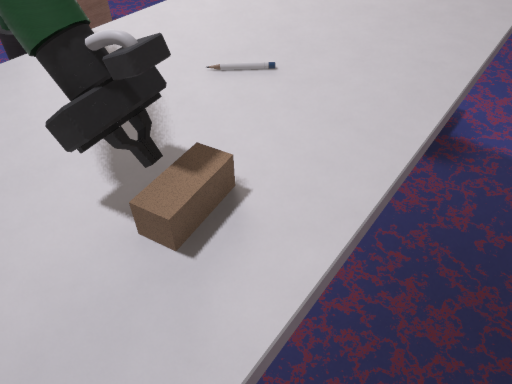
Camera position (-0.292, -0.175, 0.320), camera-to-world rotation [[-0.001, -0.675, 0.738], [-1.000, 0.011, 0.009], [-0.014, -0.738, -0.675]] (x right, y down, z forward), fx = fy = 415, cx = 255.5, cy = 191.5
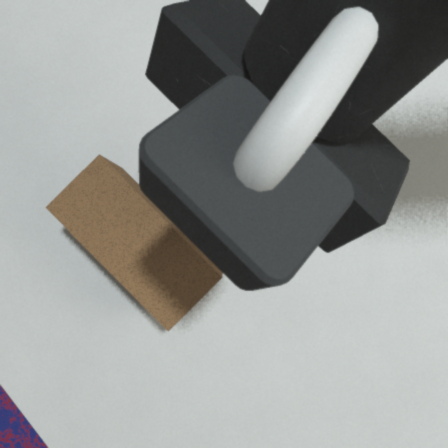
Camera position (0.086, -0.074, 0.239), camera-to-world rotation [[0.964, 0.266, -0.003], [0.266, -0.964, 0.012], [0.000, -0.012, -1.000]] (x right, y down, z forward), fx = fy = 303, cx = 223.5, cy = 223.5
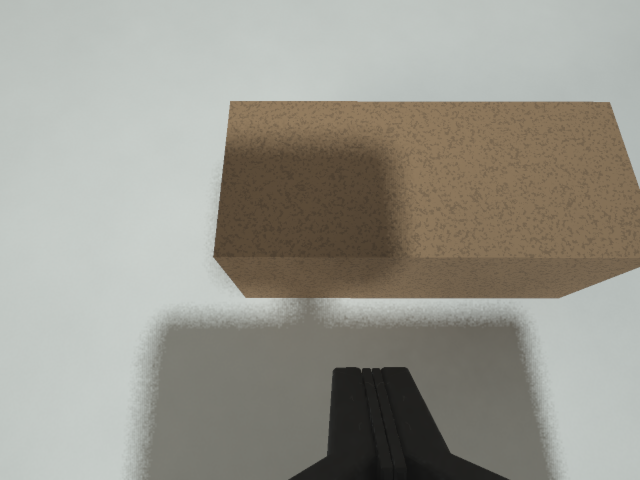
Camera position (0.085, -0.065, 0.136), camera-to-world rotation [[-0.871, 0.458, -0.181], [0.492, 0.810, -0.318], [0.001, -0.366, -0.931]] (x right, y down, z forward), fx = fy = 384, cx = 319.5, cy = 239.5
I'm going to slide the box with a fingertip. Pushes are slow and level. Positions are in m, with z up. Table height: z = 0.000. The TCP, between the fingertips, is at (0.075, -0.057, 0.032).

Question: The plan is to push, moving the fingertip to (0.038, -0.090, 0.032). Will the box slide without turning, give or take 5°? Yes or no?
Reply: Yes
